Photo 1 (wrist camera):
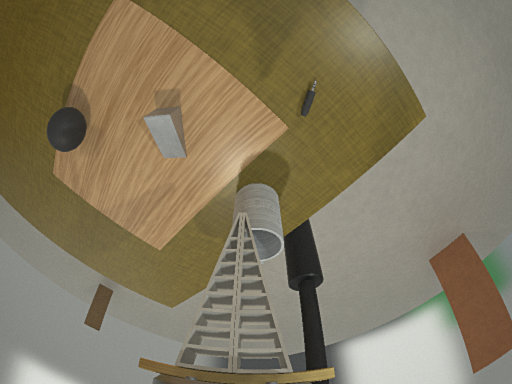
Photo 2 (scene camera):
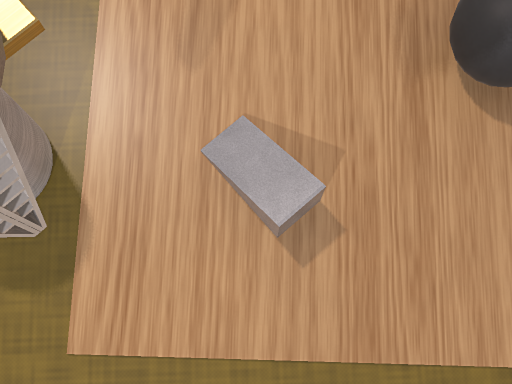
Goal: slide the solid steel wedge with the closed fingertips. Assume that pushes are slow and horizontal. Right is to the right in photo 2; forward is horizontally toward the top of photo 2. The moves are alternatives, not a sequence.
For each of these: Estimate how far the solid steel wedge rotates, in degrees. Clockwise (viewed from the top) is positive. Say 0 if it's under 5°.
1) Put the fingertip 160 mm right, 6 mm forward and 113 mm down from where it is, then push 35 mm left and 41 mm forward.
-13
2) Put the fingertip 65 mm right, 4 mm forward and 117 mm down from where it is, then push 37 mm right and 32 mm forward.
-13
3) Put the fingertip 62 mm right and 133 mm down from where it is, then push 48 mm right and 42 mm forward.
-25
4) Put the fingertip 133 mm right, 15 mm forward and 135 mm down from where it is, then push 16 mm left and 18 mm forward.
0
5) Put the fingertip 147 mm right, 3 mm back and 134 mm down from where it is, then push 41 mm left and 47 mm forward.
0
